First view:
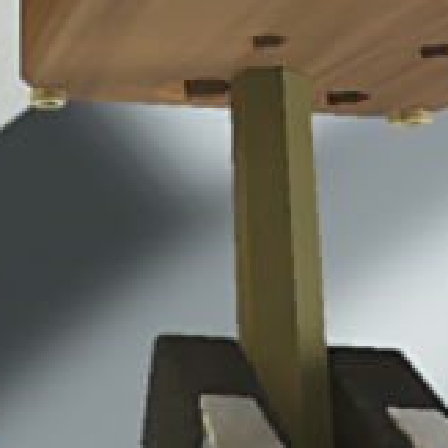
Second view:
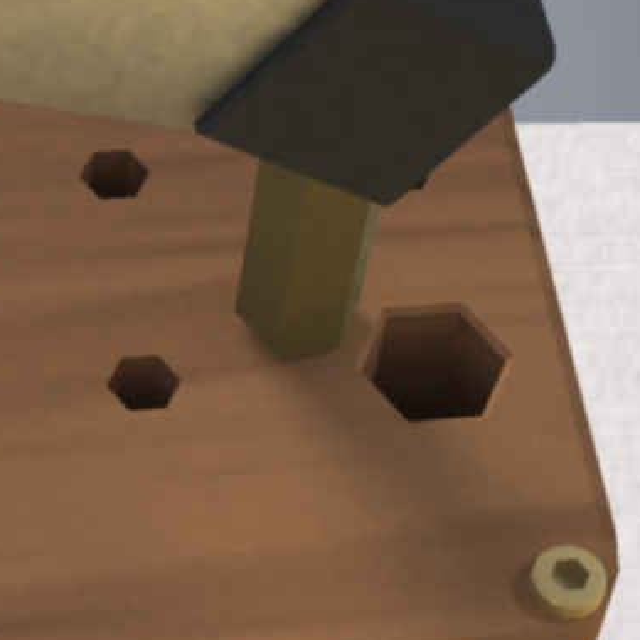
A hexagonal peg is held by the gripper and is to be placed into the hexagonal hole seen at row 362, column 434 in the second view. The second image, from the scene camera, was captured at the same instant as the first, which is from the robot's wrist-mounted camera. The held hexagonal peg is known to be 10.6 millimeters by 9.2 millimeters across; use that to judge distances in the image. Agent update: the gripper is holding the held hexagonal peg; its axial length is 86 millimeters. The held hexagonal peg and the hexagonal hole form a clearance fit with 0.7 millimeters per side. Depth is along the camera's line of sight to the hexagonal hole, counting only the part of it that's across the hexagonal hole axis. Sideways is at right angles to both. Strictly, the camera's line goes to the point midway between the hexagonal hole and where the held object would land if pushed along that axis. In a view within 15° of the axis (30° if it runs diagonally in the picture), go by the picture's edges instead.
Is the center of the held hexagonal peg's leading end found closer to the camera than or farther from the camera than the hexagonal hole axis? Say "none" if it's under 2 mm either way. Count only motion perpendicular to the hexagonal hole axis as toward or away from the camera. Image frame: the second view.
farther
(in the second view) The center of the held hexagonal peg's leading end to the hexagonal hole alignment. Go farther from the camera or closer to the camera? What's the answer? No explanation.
closer
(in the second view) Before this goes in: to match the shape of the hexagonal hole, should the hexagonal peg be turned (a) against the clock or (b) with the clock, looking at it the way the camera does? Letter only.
b
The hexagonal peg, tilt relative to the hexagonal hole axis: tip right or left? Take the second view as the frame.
left
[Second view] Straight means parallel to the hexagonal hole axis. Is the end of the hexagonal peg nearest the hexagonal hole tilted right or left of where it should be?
left
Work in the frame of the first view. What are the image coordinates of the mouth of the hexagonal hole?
[198, 90]
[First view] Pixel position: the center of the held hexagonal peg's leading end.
[267, 75]
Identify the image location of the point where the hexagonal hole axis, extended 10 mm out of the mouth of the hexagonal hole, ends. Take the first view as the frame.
[203, 154]
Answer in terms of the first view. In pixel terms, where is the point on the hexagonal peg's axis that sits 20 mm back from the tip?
[274, 219]
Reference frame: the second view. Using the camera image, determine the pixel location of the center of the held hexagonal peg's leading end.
[296, 308]
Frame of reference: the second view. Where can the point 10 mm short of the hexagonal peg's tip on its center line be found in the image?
[310, 239]
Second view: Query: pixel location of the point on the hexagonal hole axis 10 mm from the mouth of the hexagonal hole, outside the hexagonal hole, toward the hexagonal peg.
[449, 289]
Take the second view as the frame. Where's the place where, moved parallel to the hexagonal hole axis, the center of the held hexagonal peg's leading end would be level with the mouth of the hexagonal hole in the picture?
[296, 311]
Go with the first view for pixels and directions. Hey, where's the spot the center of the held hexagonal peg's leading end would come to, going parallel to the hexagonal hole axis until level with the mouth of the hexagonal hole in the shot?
[267, 73]
